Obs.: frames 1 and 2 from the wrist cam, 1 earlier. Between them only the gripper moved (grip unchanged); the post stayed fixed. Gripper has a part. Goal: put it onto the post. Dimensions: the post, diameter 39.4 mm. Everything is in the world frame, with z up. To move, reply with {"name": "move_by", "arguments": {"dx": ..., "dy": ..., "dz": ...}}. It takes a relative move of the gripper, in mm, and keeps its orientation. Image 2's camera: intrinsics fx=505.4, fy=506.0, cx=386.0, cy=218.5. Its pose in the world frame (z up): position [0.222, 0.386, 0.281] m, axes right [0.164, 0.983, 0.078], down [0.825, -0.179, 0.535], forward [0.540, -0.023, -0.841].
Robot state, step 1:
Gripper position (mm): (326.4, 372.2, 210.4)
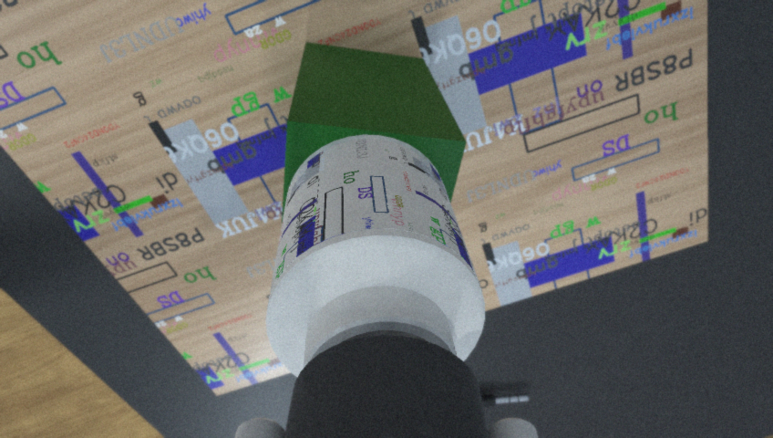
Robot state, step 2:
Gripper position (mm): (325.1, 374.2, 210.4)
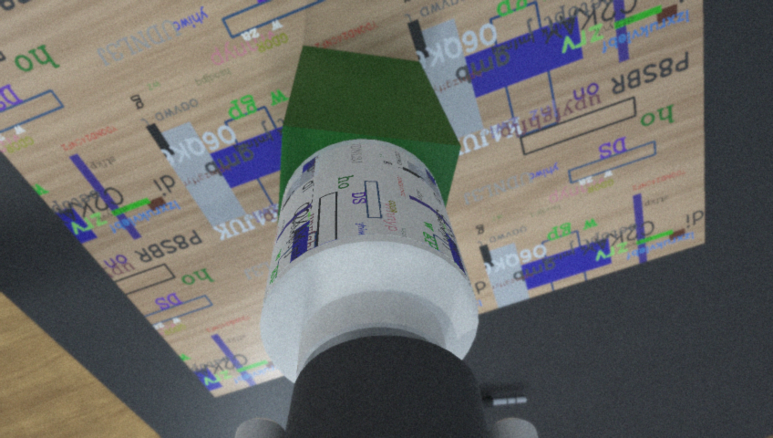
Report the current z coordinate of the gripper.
210.4
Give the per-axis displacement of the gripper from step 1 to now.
(-1.3, 2.0, 0.0)
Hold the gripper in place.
{"name": "move_by", "arguments": {"dx": 0.0, "dy": 0.0, "dz": 0.0}}
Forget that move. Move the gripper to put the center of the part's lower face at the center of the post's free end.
{"name": "move_by", "arguments": {"dx": 0.8, "dy": -2.6, "dz": -7.2}}
